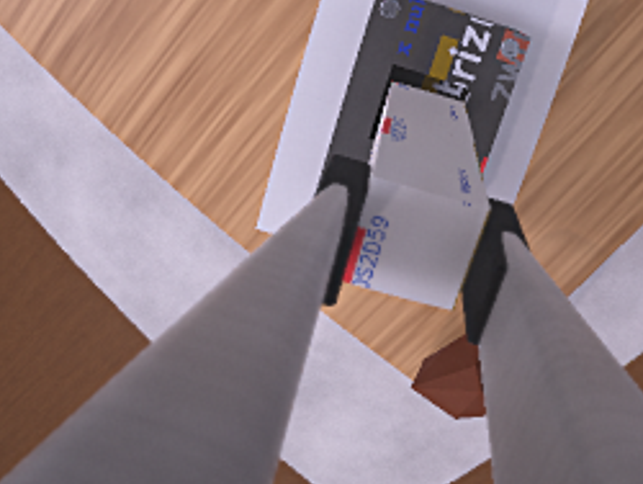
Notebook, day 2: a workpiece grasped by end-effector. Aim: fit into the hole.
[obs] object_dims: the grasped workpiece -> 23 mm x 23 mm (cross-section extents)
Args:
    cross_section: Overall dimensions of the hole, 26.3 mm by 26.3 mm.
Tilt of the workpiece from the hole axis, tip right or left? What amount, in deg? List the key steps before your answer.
Tip at [417, 126]
50 mm back along its center line: [416, 182]
If it were straight, that would be at [417, 173]
The difference has a component of 0.9 px left
At about 4.18 px/mm, that's 0.9 / 4.18 = 0.2 mm
Its back end leans asin(0.2 / 50) = 0° that way
Final answer: 0°
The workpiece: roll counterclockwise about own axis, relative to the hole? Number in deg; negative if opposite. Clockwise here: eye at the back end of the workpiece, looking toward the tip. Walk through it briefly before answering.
Across its tip, its midline runs from [382, 116] to [453, 136]
Matched to the hole, that would run from [382, 115] to [452, 137]
So it's rolled about 1° counterclockwise
Final answer: 1
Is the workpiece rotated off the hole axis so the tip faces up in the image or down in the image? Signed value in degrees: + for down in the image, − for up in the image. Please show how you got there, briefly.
Tip at [417, 126]
50 mm back along its center line: [416, 182]
If it were straight, that would be at [417, 173]
The difference has a component of 9.6 px down in the image
At about 3.99 px/mm, that's 9.6 / 3.99 = 2.4 mm
Its back end leans asin(2.4 / 50) = 3° that way, so its tip points up in the image
Final answer: -3
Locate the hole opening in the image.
[418, 113]
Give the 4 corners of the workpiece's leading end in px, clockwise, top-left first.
[392, 81], [464, 102], [442, 170], [372, 150]
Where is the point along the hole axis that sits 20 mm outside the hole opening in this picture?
[418, 127]
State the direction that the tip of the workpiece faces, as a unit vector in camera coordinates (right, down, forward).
[0.00, -0.29, 0.96]
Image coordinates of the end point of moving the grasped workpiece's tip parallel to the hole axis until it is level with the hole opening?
[417, 117]
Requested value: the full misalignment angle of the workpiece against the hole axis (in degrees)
3°
